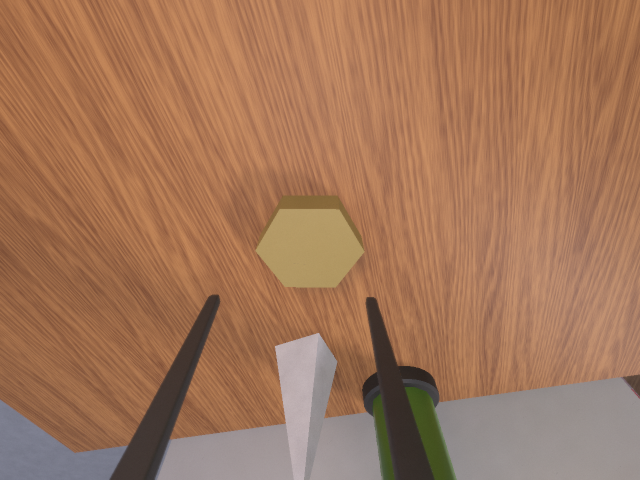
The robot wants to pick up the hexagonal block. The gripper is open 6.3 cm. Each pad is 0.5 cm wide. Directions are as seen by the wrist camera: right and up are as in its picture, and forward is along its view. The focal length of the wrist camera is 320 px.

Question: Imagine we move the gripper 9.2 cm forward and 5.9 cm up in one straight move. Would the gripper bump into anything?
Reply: No

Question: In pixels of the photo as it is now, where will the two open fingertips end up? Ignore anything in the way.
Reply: (260, 192) and (347, 193)

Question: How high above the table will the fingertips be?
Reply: 2.2 cm

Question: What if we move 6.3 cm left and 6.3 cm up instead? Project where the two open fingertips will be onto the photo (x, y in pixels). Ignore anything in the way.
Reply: (72, 151) and (219, 153)

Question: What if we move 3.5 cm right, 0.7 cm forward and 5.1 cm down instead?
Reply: (301, 408) and (439, 409)

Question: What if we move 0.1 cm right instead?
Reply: (222, 298) and (368, 300)

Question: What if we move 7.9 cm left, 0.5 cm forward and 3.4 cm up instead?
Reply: (44, 221) and (186, 223)

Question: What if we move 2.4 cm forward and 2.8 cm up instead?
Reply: (234, 233) and (359, 235)

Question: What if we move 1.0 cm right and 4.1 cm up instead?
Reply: (243, 203) and (389, 206)

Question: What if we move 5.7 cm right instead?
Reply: (351, 298) and (497, 300)

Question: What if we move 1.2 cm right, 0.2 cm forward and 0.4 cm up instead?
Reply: (247, 287) and (392, 289)
